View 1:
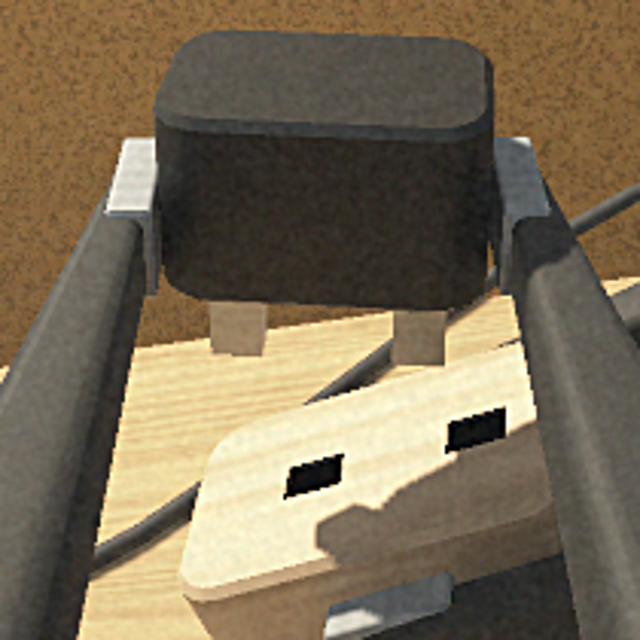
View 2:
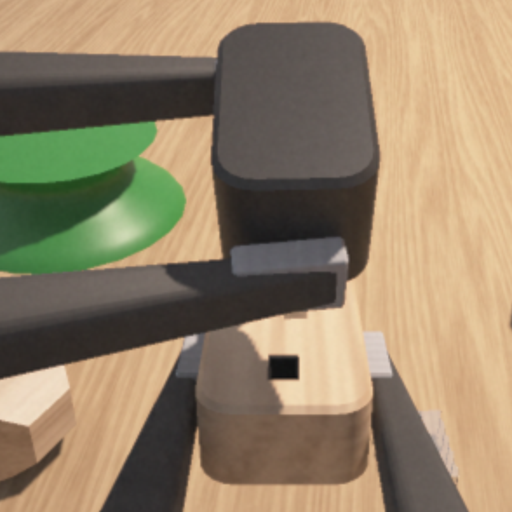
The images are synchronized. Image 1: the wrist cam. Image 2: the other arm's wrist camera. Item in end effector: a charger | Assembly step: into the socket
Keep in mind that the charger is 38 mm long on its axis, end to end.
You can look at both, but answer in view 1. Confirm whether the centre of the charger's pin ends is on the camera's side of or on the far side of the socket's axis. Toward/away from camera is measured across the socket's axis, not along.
Far side
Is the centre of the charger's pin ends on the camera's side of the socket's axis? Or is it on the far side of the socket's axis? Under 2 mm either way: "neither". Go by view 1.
Far side
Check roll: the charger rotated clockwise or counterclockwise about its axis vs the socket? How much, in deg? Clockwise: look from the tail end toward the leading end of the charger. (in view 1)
1° counterclockwise
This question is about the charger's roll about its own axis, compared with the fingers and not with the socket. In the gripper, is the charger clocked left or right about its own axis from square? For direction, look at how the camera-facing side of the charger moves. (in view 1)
Left
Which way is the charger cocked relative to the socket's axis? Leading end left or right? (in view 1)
Left
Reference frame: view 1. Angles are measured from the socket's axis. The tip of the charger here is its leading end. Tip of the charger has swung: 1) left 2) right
1
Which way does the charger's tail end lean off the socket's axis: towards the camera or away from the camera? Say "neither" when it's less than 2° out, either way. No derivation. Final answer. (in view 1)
Towards
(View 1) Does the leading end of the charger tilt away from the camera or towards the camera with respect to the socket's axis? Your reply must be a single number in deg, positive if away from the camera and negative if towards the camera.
11
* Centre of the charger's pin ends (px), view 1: (328, 353)
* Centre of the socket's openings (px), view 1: (393, 453)
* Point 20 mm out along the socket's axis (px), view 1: (326, 329)
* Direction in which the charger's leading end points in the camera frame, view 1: [0.00, 0.91, 0.41]
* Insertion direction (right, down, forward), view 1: [0.41, 0.85, 0.32]
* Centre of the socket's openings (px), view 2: (283, 333)
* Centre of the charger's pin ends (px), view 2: (293, 256)
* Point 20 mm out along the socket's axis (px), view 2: (283, 238)
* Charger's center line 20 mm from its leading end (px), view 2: (293, 180)
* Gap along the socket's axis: 15.5 mm
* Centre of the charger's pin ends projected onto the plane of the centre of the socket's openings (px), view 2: (293, 327)
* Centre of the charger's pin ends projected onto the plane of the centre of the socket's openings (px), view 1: (379, 446)
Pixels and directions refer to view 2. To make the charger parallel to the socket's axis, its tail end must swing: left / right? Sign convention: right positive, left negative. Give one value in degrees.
1
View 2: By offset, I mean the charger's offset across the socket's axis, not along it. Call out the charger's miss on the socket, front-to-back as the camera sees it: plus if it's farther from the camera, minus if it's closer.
+2.1 mm
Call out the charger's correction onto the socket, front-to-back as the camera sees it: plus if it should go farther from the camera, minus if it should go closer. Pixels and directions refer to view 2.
-2.1 mm
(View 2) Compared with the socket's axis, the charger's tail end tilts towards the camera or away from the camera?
Towards
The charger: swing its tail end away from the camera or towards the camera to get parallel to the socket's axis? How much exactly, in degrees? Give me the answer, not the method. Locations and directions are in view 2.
25° away
